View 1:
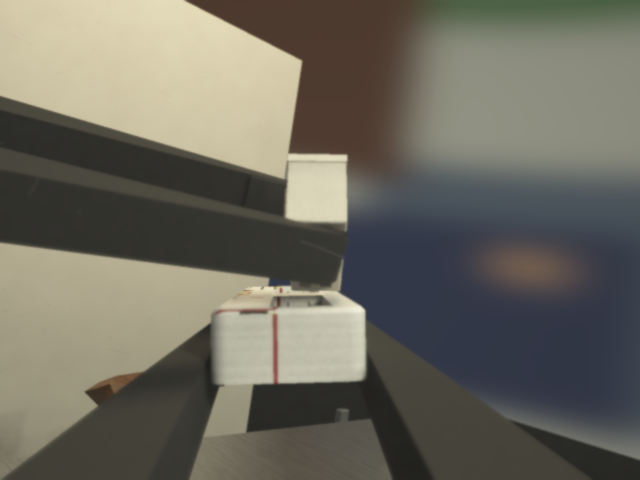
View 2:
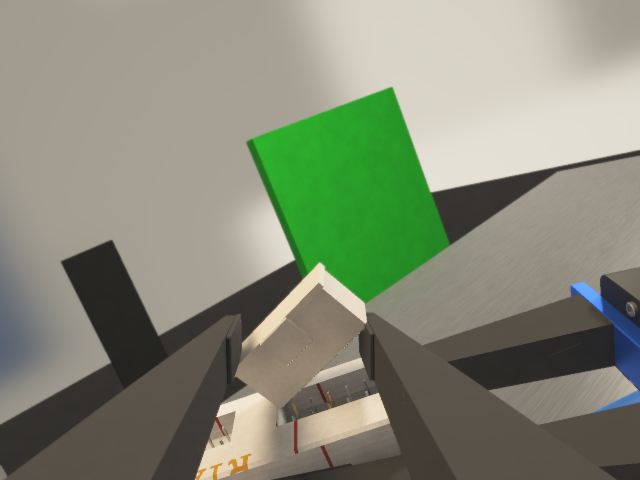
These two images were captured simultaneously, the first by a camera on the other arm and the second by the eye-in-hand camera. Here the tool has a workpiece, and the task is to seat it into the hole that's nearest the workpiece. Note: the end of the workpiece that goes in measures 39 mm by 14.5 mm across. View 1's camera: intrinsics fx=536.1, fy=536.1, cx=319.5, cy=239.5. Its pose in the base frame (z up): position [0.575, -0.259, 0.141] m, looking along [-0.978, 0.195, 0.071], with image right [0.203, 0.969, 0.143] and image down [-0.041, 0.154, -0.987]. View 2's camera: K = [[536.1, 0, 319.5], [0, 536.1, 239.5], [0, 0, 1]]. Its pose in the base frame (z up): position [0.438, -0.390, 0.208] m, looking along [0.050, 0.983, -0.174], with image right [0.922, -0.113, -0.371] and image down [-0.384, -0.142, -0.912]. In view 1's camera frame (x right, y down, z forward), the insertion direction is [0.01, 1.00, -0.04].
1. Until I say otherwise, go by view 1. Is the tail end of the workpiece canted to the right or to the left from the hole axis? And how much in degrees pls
2 deg right

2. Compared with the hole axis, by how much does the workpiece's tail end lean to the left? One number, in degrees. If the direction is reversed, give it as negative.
-2

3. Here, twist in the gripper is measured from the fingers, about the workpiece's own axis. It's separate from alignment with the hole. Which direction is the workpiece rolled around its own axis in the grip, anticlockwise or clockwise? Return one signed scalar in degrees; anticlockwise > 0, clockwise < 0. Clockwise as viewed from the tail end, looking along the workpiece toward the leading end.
-5

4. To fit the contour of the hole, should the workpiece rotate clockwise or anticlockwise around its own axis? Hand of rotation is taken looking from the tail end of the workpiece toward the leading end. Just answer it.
anticlockwise

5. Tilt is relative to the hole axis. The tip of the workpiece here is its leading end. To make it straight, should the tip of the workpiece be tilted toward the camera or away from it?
The tip should be tilted 28° away from the camera.

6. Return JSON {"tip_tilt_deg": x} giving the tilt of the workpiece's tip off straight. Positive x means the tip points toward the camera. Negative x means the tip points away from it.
{"tip_tilt_deg": 28}

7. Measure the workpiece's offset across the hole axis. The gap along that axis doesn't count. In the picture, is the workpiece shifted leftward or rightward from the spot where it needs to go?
It's shifted rightward.

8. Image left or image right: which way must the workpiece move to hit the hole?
Image left

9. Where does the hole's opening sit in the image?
(299, 300)

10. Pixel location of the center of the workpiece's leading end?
(315, 260)

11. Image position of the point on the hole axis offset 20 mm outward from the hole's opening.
(298, 225)

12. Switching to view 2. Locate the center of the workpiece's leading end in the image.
(323, 356)

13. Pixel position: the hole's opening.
(336, 391)

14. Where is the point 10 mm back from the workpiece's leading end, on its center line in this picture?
(299, 336)

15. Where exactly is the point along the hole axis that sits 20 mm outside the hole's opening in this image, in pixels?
(313, 338)

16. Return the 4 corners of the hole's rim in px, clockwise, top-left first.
(277, 396), (392, 357), (400, 385), (275, 427)

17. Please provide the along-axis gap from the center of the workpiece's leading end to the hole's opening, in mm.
10

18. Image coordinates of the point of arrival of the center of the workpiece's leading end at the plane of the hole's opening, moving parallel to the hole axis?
(334, 382)

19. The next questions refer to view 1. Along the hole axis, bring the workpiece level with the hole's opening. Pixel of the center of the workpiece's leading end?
(316, 299)
